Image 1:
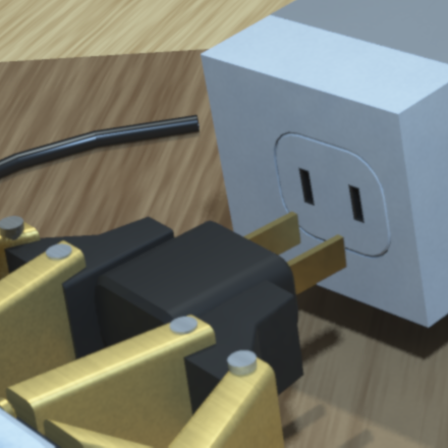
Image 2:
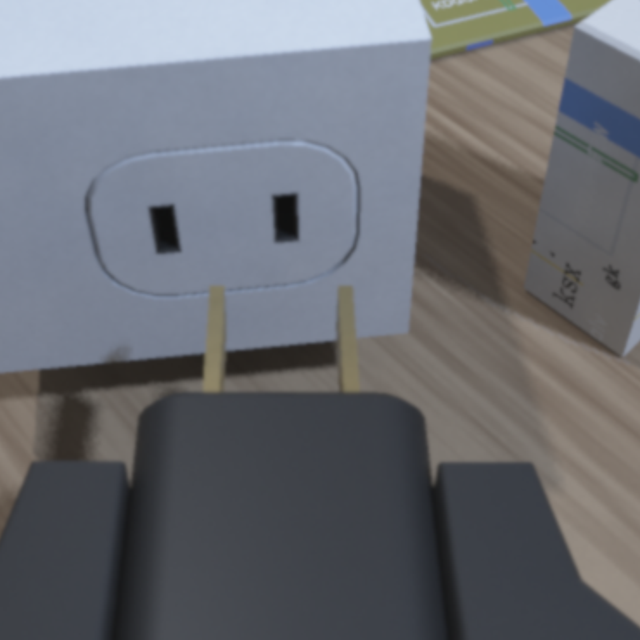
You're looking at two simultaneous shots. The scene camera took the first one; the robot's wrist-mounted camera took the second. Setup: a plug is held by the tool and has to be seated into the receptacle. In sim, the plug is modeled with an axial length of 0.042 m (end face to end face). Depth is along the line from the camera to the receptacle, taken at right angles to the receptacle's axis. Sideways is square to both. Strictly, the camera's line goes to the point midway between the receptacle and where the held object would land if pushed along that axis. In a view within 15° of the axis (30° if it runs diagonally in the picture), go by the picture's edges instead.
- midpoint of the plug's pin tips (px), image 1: (320, 238)
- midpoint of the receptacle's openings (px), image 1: (331, 195)
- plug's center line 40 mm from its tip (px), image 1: (145, 332)
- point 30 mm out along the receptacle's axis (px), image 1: (215, 270)
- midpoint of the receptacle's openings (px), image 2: (225, 224)
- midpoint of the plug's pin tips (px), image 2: (281, 303)
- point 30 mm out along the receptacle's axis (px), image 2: (246, 483)
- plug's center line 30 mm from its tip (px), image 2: (281, 590)
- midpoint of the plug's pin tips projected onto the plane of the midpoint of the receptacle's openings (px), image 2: (273, 239)
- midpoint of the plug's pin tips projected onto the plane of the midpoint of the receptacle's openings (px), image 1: (352, 216)

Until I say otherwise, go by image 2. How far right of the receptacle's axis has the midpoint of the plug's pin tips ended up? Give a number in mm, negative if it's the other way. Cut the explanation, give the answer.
5

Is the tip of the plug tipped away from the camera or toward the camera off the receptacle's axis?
away

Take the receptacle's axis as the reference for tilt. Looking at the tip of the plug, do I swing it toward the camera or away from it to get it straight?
Toward

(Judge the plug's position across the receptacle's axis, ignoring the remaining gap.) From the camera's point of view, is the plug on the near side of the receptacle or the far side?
The far side.

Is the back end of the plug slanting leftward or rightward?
It slants leftward.

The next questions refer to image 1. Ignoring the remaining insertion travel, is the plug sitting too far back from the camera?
No.

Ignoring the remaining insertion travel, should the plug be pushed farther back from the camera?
Yes.
